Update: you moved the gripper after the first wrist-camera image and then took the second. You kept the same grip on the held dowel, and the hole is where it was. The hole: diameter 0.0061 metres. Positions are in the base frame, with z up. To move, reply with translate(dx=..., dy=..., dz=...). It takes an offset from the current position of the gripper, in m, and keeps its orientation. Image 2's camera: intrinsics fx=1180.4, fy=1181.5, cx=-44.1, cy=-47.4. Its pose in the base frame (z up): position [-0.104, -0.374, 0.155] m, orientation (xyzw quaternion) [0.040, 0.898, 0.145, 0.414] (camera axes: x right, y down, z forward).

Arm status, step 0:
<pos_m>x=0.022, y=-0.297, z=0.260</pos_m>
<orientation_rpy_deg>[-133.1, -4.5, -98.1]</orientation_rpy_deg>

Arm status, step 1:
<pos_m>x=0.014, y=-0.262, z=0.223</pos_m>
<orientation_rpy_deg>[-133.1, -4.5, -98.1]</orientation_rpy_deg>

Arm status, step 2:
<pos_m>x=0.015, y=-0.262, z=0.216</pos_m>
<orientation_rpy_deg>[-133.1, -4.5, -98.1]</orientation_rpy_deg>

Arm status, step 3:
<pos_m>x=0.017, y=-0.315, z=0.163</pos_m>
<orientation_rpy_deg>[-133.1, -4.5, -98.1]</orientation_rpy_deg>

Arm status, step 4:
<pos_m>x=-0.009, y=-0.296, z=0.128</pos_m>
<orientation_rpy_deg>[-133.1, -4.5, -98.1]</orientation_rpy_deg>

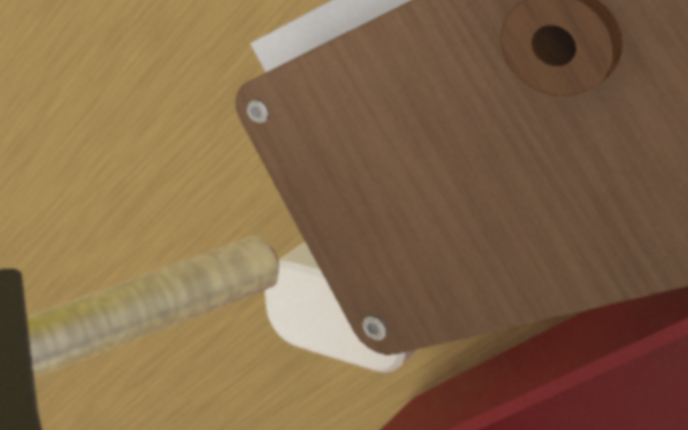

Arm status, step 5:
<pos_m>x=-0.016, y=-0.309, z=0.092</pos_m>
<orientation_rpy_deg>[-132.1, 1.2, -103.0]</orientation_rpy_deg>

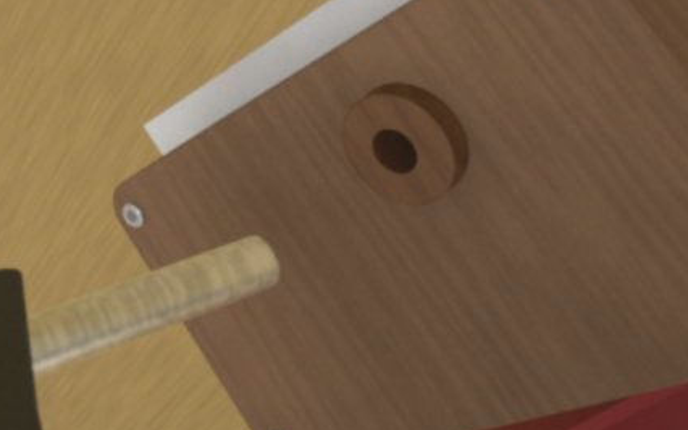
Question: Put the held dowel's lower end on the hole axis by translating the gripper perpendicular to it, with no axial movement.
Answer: translate(dx=0.000, dy=-0.001, dz=0.000)
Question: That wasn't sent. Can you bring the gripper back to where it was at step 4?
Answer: translate(dx=0.007, dy=0.013, dz=0.036)
